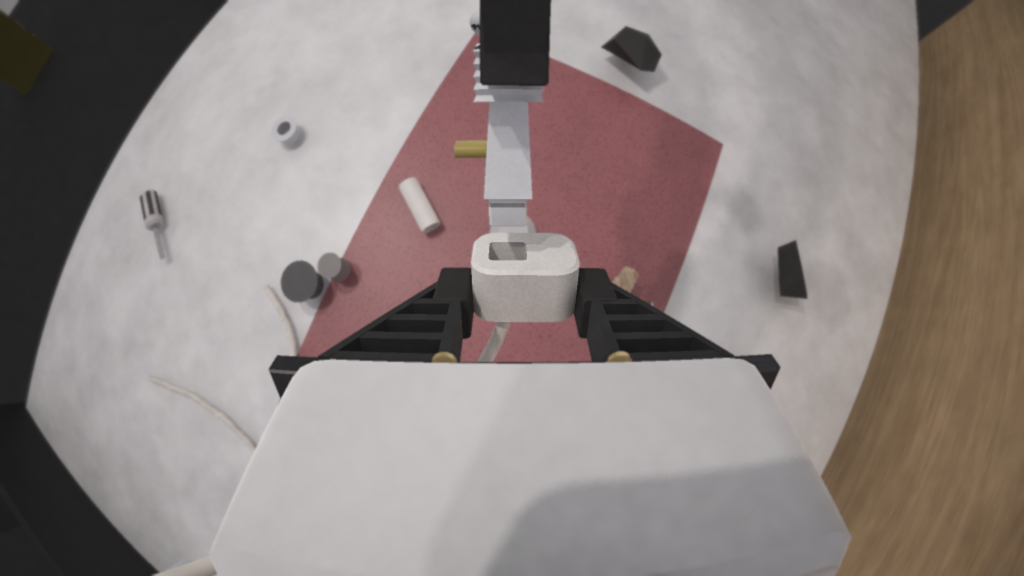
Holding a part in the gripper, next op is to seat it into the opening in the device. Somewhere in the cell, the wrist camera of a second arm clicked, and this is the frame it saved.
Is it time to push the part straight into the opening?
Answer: Yes. It's lined up and straight, so guide it straight in.

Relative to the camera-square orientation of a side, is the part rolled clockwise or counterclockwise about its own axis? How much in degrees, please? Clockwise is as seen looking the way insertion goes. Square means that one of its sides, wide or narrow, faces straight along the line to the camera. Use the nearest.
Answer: 0 deg

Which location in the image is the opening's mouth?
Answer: (507, 250)

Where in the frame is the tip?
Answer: (507, 218)

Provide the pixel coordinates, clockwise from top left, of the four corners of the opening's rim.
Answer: (489, 242), (525, 242), (527, 260), (488, 260)

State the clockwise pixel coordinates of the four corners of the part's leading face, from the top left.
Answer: (491, 212), (524, 212), (525, 226), (490, 226)

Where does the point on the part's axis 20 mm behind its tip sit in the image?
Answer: (508, 146)

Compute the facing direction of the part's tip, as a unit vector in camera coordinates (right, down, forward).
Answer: [-0.01, 0.83, 0.56]

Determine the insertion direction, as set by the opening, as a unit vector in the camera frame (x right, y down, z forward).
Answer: [-0.01, 0.83, 0.56]

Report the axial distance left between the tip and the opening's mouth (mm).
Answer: 9.8

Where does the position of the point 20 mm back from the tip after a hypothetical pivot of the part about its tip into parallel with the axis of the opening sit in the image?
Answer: (508, 146)

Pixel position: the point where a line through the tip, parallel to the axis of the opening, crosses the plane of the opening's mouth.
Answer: (507, 250)
